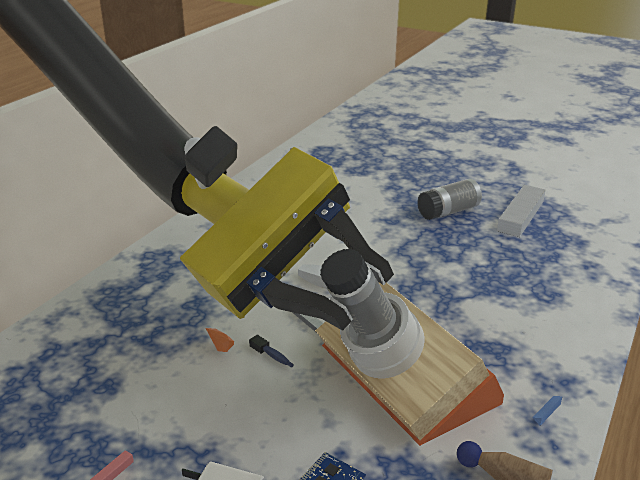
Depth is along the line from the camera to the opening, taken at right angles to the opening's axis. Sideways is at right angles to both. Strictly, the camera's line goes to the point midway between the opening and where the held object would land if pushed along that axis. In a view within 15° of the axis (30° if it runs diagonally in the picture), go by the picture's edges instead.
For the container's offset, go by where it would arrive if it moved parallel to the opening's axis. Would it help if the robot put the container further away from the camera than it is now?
Yes

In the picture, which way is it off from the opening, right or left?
right

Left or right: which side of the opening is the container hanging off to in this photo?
right

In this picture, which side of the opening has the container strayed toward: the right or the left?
It has strayed toward the right.
